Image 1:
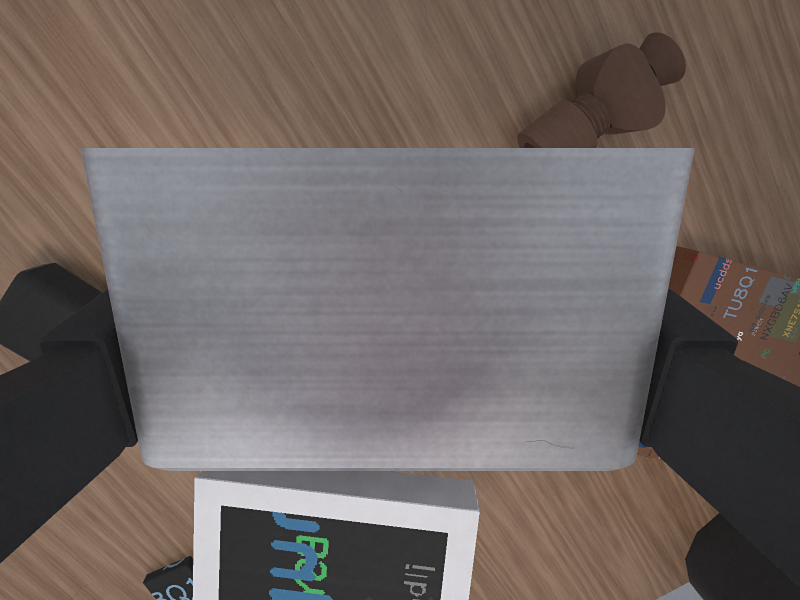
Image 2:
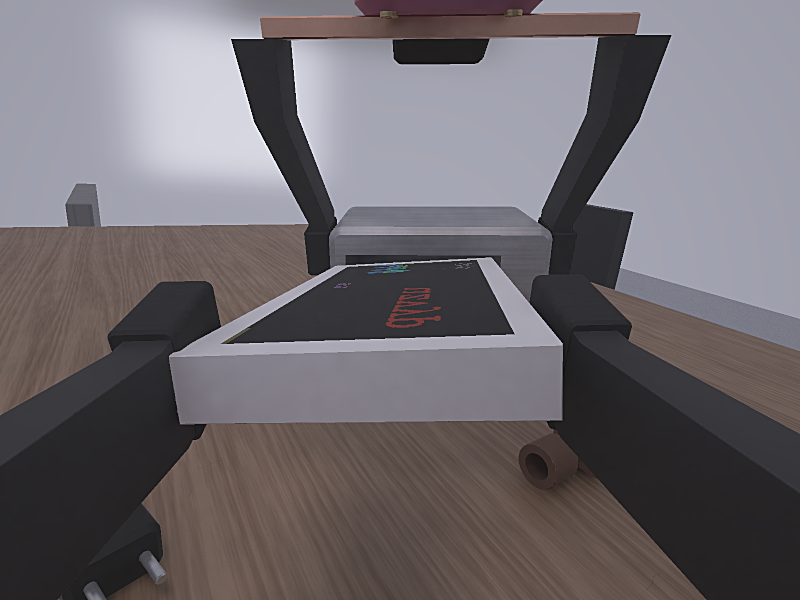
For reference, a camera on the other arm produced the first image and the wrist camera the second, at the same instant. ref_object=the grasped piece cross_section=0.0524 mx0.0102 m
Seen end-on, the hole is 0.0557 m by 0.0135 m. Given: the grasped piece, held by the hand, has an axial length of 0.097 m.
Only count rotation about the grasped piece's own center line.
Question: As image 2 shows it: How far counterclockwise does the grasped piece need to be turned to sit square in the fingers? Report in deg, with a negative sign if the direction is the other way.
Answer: -3
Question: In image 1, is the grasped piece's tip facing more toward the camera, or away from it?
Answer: toward
